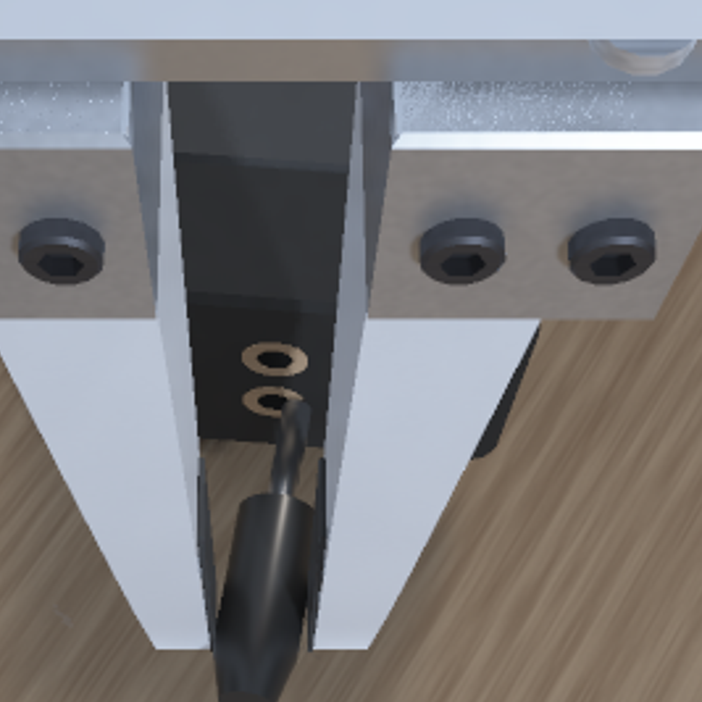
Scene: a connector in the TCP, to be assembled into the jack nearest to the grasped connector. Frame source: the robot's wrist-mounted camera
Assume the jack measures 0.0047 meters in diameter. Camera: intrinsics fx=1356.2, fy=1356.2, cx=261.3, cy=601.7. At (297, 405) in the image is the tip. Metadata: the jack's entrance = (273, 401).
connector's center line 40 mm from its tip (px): (252, 666)
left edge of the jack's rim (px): (257, 400)
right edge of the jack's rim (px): (290, 403)
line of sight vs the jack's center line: 63 deg
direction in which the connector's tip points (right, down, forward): [0.15, -0.87, 0.47]
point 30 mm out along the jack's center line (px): (254, 608)
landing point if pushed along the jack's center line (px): (297, 402)
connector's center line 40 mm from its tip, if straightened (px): (272, 687)
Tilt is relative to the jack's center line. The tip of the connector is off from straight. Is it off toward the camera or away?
away
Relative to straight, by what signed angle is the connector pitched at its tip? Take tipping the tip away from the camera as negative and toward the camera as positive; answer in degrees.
-10°
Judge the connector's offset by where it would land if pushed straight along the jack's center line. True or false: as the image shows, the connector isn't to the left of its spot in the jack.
True
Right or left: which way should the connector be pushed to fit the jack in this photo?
It should be pushed to the left.
